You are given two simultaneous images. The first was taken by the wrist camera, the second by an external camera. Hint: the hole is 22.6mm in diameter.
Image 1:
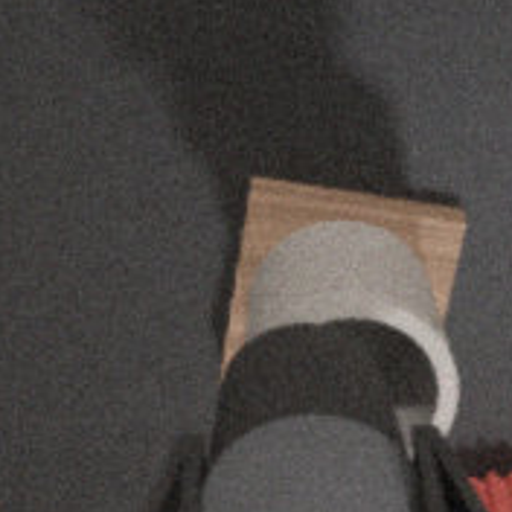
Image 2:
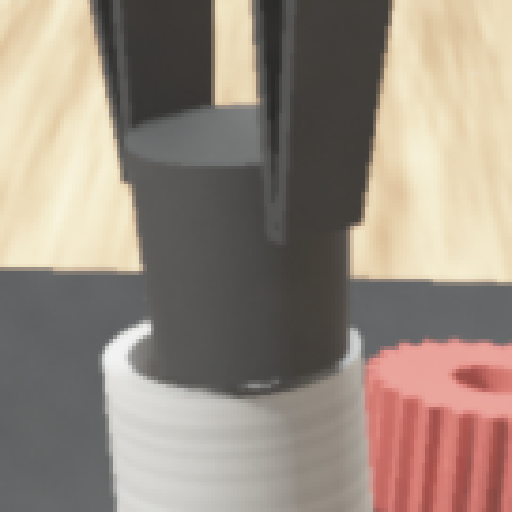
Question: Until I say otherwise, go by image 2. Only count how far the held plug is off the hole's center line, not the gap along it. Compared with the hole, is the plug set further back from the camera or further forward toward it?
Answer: Further forward
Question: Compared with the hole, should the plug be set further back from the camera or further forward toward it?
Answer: Further back
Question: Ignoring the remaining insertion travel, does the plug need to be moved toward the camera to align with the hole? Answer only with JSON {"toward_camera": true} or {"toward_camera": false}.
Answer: {"toward_camera": false}
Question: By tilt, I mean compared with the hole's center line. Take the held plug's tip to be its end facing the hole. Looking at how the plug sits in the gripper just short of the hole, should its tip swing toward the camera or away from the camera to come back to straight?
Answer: Its tip should swing 2° away from the camera.
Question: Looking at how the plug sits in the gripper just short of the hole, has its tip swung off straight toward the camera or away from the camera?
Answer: Its tip has swung 2° toward the camera.
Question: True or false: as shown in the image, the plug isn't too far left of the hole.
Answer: True
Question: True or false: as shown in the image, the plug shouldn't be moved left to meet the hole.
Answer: False
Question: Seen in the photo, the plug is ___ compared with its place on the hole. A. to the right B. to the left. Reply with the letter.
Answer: A
